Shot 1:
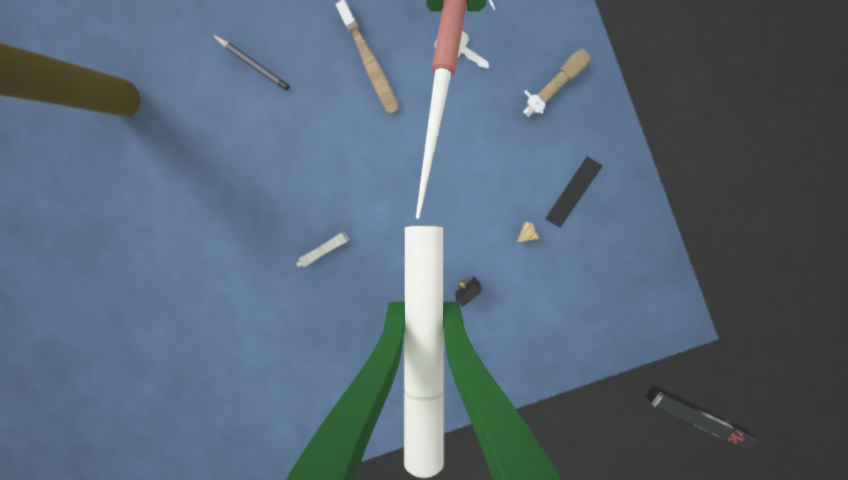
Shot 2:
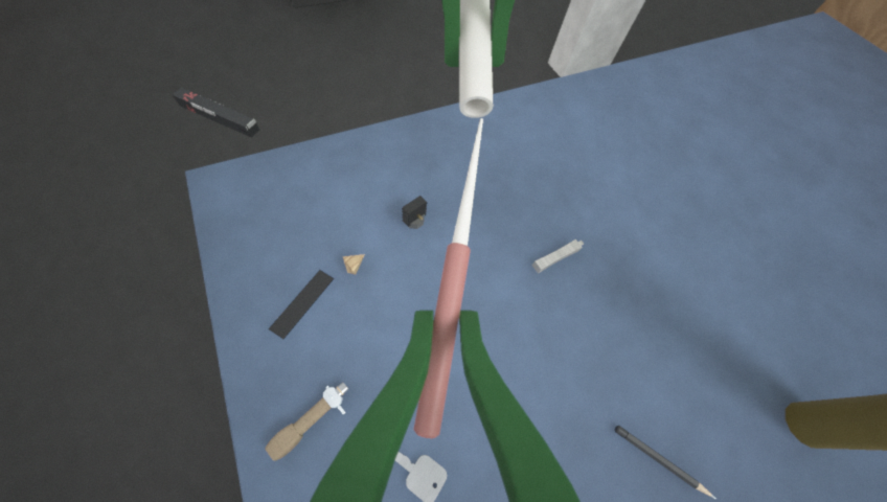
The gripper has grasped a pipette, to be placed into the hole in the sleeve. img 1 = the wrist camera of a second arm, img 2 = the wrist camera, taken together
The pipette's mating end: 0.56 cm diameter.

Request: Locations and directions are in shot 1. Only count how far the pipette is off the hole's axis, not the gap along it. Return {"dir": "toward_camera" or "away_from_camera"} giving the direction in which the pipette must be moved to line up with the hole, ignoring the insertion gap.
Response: {"dir": "toward_camera"}
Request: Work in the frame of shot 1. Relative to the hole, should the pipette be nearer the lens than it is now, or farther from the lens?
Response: Nearer
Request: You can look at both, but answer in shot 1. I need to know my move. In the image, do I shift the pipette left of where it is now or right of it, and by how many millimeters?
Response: Right of it, 2.2 mm
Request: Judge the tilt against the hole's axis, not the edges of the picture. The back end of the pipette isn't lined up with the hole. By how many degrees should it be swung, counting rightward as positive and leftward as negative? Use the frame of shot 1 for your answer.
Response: -10°
